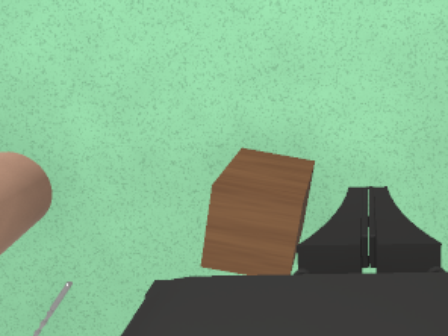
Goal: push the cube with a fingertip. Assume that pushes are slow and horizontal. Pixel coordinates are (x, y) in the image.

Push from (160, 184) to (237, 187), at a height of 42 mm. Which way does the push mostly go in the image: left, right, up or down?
right

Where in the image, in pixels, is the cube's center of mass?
(263, 209)

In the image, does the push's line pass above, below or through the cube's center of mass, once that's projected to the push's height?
Above it

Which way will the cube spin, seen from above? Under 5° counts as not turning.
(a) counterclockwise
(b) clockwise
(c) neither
b
